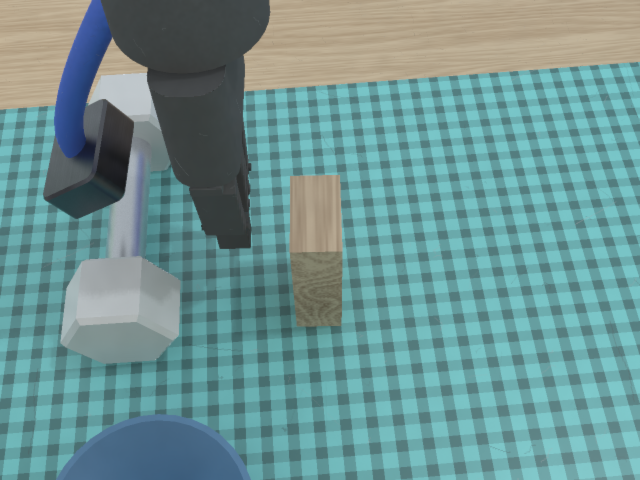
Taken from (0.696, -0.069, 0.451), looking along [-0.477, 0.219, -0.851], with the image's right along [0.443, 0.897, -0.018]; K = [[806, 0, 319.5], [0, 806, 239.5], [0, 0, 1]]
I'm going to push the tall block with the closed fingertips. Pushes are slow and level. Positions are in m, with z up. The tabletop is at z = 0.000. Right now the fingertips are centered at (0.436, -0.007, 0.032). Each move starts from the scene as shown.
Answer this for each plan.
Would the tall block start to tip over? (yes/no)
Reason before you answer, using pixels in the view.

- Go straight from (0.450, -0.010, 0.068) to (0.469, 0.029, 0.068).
Center of mass: (317, 254)
Path: (233, 225) to (309, 223)
The push is 0.068 m up, and the edge of the base is 0.015 m past the center of mass.
Tipping takes table friction over about 0.2, and most tables have more.
Answer: yes

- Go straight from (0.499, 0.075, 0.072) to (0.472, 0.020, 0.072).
Center of mass: (317, 254)
Path: (406, 228) to (297, 230)
The push is 0.072 m up, and the edge of the base is 0.014 m past the center of mass.
Tipping takes table friction over about 0.2, and most tables have more.
Answer: yes
